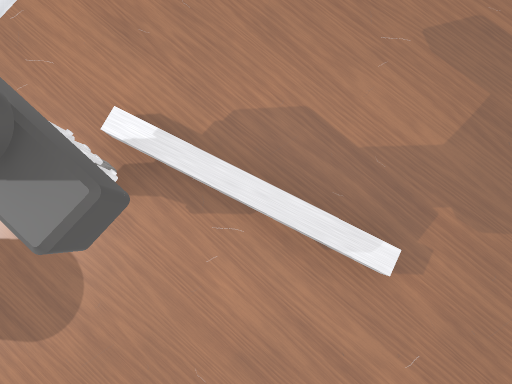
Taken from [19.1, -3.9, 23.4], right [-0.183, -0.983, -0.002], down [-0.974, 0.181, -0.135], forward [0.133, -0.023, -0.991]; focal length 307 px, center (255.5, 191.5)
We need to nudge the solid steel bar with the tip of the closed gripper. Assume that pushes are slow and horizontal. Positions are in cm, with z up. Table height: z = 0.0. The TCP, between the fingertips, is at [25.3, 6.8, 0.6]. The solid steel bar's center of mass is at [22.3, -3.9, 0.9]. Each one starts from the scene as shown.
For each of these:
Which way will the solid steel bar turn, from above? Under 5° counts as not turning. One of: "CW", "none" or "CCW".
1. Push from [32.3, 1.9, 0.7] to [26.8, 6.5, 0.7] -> CCW
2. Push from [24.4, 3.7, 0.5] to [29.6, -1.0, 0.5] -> CW
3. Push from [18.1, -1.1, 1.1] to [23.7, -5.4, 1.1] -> CCW
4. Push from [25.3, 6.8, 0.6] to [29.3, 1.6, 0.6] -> CW
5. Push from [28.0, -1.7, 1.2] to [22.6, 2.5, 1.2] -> CCW
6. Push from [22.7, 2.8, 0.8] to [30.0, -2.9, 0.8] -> CW
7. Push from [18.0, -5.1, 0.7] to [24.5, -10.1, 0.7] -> CCW
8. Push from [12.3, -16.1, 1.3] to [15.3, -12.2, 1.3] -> none
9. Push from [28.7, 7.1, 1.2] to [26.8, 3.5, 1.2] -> none
